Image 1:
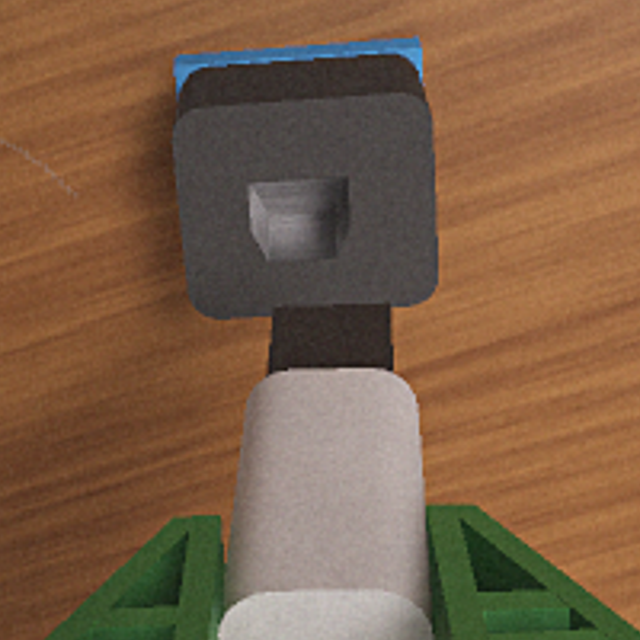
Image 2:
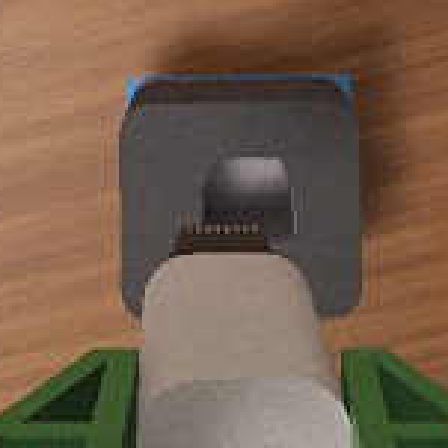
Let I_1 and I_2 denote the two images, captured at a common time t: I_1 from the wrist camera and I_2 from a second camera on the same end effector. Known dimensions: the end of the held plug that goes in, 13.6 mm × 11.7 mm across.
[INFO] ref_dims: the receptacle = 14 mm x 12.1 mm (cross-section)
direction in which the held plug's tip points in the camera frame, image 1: [0.06, -0.41, 0.91]
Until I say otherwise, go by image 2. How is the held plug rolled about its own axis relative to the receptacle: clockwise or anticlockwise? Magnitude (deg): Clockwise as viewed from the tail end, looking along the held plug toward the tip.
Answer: 1 degree clockwise
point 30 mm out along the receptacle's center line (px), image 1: [304, 309]
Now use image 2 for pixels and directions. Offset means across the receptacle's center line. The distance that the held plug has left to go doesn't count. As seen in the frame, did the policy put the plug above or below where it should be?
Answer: Above
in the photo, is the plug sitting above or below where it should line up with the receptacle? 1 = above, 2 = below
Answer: 1
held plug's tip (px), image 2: [221, 273]
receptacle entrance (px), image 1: [300, 220]
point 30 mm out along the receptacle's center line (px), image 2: [248, 259]
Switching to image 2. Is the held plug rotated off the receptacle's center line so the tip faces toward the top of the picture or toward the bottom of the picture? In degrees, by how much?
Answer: 1 degree down
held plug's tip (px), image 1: [334, 348]
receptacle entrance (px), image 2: [247, 200]
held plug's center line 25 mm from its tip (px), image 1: [331, 459]
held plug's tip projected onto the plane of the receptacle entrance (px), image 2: [225, 193]
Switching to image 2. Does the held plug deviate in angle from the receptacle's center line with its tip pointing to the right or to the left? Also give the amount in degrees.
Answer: 3 degrees left
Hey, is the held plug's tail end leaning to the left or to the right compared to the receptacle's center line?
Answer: right
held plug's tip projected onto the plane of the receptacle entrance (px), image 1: [324, 226]
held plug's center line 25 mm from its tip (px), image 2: [229, 339]
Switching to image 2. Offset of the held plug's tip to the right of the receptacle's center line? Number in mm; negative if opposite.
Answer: -3.3
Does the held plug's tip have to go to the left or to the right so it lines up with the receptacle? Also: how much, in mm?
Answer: 3.3 mm right
